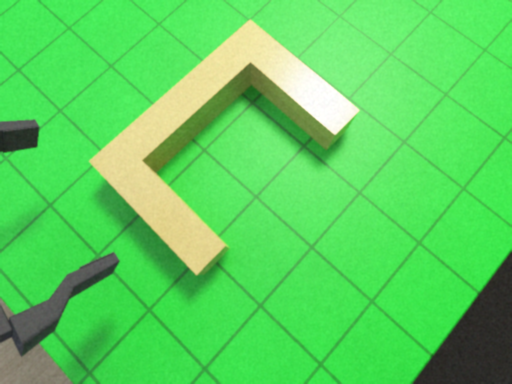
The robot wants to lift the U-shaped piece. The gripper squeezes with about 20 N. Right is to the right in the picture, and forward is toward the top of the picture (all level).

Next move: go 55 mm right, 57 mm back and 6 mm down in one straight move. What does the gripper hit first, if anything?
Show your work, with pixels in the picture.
Path of the gripper's tip: (72, 195) to (163, 296)
Height above the table: 59 mm to 53 mm
Nothing is in the way.
Answer: Nothing
